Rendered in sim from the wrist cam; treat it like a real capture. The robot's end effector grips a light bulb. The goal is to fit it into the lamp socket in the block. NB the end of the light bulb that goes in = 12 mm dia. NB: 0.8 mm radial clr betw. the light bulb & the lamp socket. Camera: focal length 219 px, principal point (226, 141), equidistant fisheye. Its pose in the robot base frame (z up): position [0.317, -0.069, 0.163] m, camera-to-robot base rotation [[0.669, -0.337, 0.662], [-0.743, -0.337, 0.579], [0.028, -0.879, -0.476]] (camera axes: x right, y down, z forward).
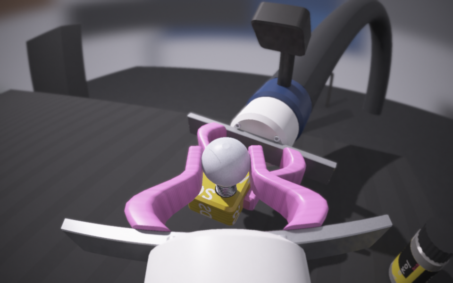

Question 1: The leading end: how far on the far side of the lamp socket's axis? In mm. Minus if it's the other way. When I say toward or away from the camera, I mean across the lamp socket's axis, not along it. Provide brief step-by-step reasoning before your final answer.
Leading end at (226, 188), lamp socket at (225, 188)
Gap along the axis ≈ 2.5 mm
Pushed straight in, it lands at (226, 191)
Its miss has a component of 2.6 px nearer to the camera
Scale that way ≈ 1.29 px/mm
Offset = 2.6 / 1.29 = 2.0 mm
So: -2.0

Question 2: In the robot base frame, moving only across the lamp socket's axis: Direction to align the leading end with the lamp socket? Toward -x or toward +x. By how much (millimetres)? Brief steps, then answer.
Move to the right ≈ -0.2 mm, along [0.68, -0.74, 0.04]
Move further from the camera ≈ 2.0 mm, along [0.72, 0.67, 0.19]
x: -0.2 × 0.68 + 2.0 × 0.72 = 1.3 mm
So: 1.3 mm +x

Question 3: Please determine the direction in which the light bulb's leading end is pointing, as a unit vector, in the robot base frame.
[0.26, 0.19, -0.95]

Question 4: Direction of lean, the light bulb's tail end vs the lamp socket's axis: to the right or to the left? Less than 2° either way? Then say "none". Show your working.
Leading end at (226, 188)
30 mm back along its center line: (225, 157)
If it were straight, that would be at (225, 151)
The difference has a component of 0.0 px to the right
At about 2.03 px/mm, that's 0.0 / 2.03 = 0.0 mm
Its tail end leans asin(0.0 / 30) = 0° that way
So: none

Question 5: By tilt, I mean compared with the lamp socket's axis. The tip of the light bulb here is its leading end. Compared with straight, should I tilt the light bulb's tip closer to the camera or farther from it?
Closer to the camera.

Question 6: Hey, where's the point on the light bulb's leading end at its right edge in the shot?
(235, 188)

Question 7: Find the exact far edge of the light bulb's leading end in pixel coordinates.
(226, 180)

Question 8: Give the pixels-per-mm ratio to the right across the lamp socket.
1.6

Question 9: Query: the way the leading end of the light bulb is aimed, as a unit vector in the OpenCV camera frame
[0.00, 0.68, 0.74]

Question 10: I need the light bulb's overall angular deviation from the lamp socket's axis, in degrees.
8
